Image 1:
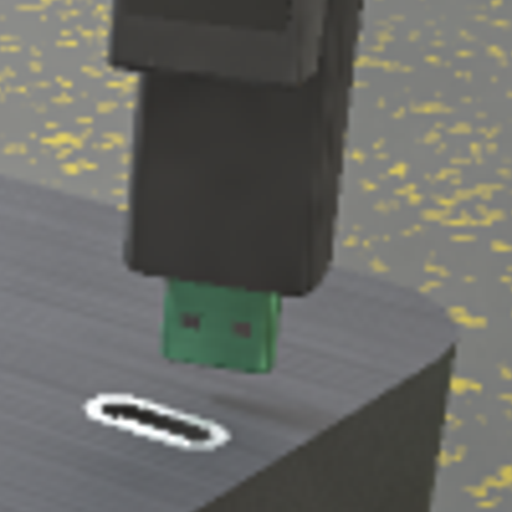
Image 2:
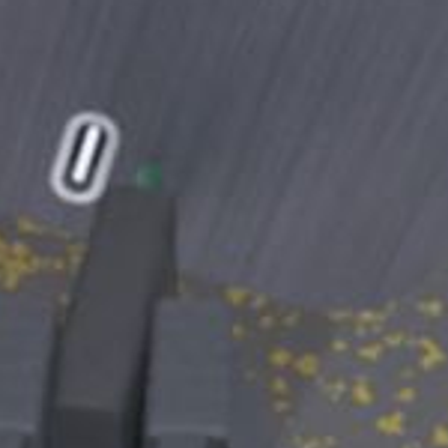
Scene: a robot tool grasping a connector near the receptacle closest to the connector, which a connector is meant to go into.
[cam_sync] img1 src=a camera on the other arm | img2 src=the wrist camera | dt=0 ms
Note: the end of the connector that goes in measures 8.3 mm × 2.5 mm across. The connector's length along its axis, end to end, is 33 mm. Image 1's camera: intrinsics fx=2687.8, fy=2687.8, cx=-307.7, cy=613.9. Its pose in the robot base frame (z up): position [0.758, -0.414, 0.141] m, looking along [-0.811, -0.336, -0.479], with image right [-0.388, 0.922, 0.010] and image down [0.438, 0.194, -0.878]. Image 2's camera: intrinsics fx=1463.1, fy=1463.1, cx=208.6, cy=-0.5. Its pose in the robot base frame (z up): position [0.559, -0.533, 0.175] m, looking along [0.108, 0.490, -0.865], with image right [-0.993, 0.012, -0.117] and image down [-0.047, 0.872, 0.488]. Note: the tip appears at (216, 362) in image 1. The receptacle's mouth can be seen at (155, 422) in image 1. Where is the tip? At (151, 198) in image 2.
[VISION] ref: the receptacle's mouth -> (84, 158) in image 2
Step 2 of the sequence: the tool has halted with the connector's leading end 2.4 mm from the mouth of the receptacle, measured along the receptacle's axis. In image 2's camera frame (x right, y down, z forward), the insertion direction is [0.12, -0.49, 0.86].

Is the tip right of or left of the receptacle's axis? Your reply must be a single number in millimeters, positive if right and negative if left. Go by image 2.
7.2
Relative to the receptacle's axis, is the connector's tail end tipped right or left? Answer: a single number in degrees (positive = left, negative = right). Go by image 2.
0
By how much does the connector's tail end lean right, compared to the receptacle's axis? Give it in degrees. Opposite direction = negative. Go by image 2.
0
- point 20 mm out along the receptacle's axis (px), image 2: (39, 296)
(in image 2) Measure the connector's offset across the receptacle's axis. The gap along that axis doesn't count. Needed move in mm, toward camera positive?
0.6 mm
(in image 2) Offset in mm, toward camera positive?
-0.6 mm
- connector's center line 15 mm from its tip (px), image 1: (236, 161)
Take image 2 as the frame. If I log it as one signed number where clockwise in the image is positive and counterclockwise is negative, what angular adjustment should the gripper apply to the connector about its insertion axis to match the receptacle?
17°
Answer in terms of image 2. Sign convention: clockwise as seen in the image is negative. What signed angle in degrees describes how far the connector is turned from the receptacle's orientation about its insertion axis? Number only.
17
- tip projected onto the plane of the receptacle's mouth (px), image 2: (155, 183)
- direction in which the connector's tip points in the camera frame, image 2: [0.11, -0.48, 0.87]
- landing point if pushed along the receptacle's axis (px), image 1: (213, 392)
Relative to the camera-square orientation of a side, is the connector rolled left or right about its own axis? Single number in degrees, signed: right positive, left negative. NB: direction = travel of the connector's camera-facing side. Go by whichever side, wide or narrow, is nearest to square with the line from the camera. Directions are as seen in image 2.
-11
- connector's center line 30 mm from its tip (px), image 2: (94, 429)
